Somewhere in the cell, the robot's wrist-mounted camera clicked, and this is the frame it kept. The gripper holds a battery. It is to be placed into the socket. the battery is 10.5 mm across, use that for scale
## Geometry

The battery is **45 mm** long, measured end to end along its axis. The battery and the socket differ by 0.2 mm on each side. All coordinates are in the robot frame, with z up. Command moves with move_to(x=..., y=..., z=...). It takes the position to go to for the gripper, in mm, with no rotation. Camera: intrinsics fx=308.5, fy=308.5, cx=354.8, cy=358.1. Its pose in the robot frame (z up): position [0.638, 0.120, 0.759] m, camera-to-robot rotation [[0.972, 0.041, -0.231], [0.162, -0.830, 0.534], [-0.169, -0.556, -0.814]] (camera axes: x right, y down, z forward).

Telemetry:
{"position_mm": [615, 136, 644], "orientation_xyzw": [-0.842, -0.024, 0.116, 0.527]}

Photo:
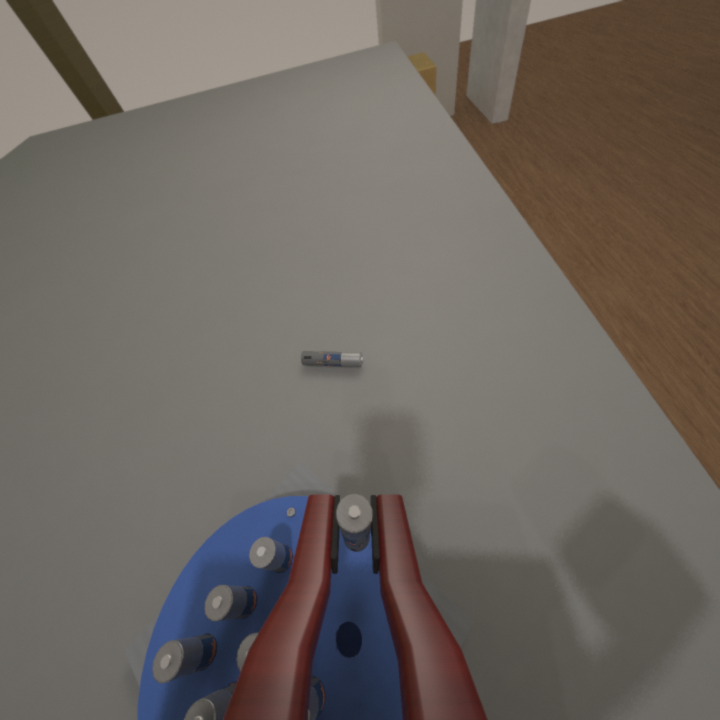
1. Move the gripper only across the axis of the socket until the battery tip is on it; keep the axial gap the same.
move_to(x=615, y=103, z=646)

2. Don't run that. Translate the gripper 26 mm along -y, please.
move_to(x=615, y=110, z=644)
